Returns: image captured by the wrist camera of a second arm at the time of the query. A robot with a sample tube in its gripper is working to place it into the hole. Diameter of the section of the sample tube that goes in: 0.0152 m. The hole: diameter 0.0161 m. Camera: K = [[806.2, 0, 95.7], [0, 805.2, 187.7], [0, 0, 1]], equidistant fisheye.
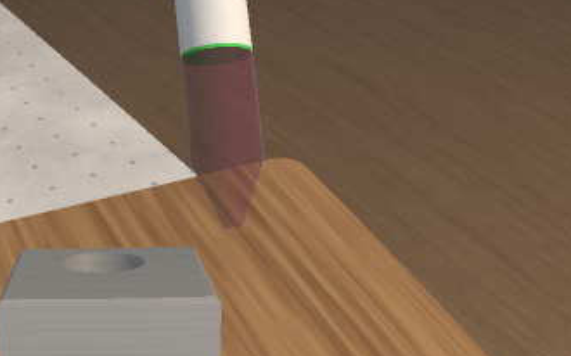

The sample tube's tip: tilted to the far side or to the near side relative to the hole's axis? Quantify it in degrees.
14° to the near side
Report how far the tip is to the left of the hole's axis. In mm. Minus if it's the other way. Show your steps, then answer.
Tip at (233, 227), hole at (102, 262)
Gap along the axis ≈ 4.2 mm
Pushed straight in, it lands at (232, 247)
Its miss has a component of 130.0 px right
Scale that way ≈ 5.05 px/mm
Offset = 130.0 / 5.05 = 25.7 mm
Final answer: -25.7
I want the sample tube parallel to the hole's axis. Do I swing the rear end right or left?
Right
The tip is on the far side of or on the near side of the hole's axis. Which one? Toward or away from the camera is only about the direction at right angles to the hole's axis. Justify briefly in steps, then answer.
Tip at (233, 227), hole at (102, 262)
Gap along the axis ≈ 4.2 mm
Pushed straight in, it lands at (232, 247)
Its miss has a component of 15.0 px to the far side
Scale that way ≈ 1.19 px/mm
Offset = 15.0 / 1.19 = 12.6 mm
Final answer: Far side
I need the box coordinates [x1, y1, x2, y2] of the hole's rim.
[61, 252, 144, 272]
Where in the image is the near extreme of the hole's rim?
(99, 272)
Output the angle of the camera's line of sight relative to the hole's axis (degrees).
76
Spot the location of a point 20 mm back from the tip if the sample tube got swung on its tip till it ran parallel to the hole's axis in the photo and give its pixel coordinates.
(234, 129)
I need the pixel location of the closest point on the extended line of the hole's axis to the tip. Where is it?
(102, 240)
